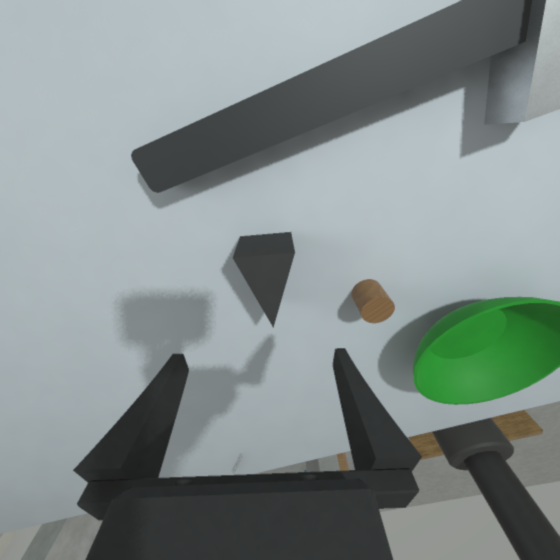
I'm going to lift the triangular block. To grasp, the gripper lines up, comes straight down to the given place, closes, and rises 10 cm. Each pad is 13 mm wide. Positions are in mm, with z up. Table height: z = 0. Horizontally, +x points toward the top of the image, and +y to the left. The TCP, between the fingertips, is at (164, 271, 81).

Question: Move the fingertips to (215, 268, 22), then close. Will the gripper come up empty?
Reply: Yes.

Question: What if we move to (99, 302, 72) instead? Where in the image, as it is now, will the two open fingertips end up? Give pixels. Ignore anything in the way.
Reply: (166, 413) and (275, 409)

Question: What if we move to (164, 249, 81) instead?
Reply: (229, 360) and (376, 355)

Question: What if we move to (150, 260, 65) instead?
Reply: (218, 354) and (343, 350)

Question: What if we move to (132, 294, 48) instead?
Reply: (177, 354) and (284, 350)

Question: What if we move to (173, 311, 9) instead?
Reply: (161, 275) and (261, 272)

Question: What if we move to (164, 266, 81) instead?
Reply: (195, 361) and (342, 356)

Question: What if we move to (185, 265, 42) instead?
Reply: (209, 286) and (332, 282)
